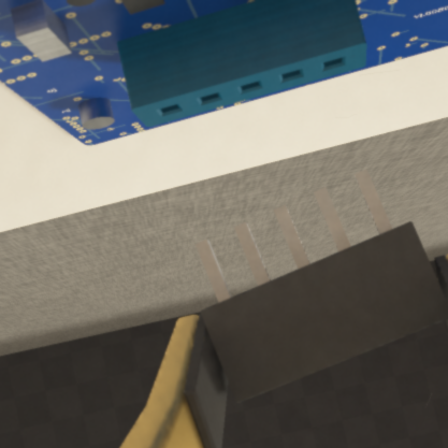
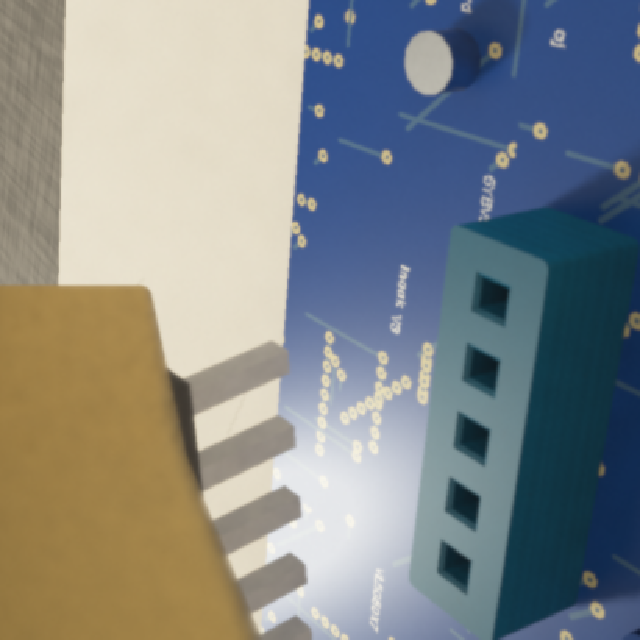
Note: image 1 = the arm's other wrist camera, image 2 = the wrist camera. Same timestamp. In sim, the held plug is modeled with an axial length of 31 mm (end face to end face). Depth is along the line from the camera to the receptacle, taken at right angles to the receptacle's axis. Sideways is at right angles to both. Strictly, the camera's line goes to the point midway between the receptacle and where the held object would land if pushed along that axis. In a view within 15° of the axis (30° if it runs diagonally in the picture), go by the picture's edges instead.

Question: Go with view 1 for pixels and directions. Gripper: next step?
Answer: Tilt the held plug's rear end 9 degrees left, pivoting on its leading end. Then push it straight in.
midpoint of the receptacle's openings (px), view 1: x=250, y=87
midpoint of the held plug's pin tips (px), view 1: x=280, y=208
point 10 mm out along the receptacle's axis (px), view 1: x=262, y=138
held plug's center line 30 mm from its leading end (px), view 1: x=342, y=357
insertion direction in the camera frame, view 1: [-0.22, -0.97, 0.08]
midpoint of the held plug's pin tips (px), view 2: x=293, y=500
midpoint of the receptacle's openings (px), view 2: x=471, y=438
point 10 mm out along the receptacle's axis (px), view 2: x=400, y=462
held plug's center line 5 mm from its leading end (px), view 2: x=251, y=522
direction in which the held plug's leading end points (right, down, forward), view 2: [0.87, -0.29, 0.39]
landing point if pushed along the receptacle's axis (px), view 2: x=472, y=441
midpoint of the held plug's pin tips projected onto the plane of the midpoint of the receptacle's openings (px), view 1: x=251, y=87
